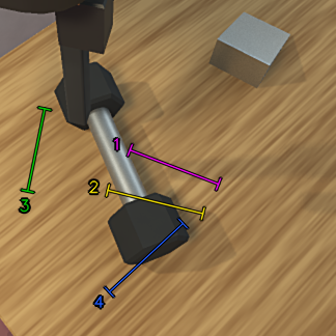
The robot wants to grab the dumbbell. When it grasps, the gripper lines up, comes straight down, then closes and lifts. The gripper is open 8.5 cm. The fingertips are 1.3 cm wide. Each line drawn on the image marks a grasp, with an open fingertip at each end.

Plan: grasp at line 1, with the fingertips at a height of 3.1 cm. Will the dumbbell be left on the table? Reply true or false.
true
